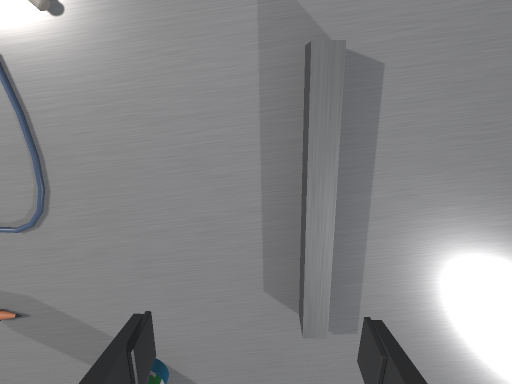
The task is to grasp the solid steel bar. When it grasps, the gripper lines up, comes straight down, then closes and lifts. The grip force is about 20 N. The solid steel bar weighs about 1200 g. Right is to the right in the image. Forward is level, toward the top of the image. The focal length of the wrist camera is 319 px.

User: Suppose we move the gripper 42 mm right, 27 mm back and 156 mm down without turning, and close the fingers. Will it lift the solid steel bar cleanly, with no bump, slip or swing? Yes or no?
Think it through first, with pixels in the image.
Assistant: Open fingertips: (271, 214) and (352, 216)
Their height above the table: 13 mm
Way in: clear.
The fingers overlap it by 17 mm from their tips.
Width at the pads: 22 mm
Once gripped, the pads press on it head-on.
Weight: about 1200 g
Center of mass: (317, 206), 9 mm horizontally from the middle of where it's gripped
The pads can hold that.
Answer: Yes
